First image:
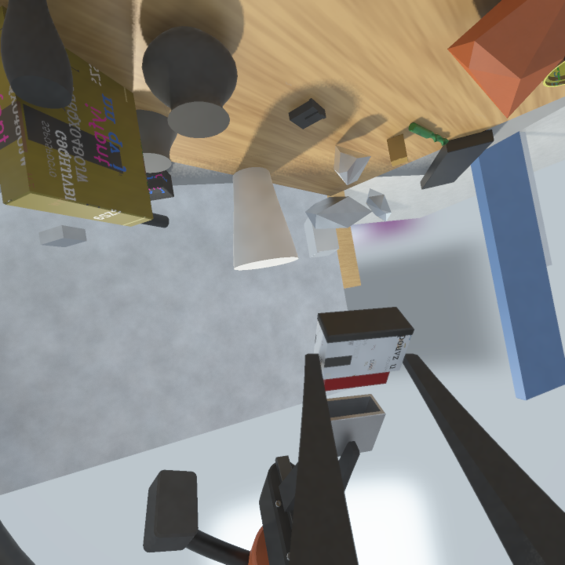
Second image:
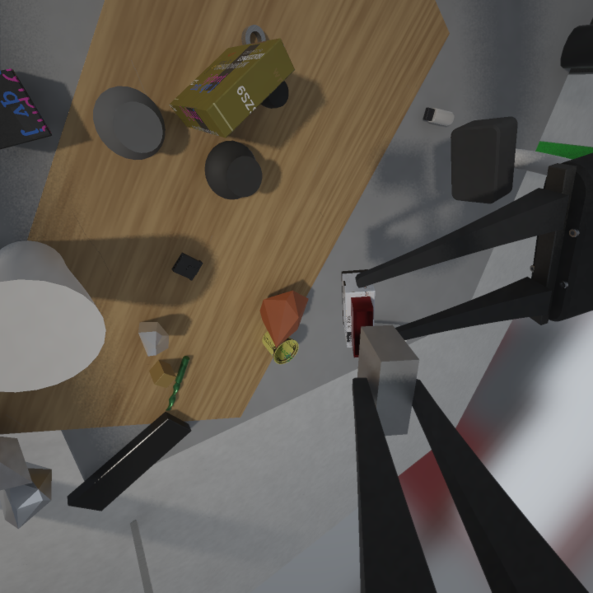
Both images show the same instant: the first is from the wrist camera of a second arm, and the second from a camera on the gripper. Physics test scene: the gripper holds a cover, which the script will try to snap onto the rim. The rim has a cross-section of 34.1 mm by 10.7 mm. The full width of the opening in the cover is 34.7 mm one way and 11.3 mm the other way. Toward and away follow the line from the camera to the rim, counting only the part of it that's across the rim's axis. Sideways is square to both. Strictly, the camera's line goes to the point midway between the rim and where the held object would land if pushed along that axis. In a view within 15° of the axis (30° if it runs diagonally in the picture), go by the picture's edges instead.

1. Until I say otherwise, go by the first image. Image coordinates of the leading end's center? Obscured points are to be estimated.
x=349, y=406

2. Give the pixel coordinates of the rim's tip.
x=351, y=379

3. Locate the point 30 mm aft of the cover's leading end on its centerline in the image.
x=337, y=444

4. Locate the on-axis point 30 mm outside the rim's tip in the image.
x=343, y=413

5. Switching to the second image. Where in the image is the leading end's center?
x=373, y=359

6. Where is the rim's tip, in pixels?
x=363, y=334

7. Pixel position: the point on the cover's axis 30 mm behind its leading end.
x=395, y=400

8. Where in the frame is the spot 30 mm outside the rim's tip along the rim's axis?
x=371, y=372

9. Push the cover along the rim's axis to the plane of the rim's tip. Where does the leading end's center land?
x=367, y=334

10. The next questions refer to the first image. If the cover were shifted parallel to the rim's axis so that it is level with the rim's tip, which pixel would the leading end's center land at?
x=354, y=382

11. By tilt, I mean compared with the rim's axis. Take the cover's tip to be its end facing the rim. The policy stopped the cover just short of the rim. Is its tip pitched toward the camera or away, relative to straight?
Its tip is pitched away from the camera.

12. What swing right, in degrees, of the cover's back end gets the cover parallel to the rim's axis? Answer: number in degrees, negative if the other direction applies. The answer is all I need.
3

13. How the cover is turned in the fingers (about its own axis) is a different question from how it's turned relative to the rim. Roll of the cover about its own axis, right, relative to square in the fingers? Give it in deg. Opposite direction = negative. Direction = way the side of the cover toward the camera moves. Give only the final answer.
0

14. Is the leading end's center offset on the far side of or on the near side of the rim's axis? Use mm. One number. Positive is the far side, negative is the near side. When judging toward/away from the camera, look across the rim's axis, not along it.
-1.6

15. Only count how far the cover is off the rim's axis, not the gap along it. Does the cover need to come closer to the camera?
No.

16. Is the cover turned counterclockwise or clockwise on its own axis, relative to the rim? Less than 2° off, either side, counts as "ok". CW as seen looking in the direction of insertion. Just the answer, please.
clockwise
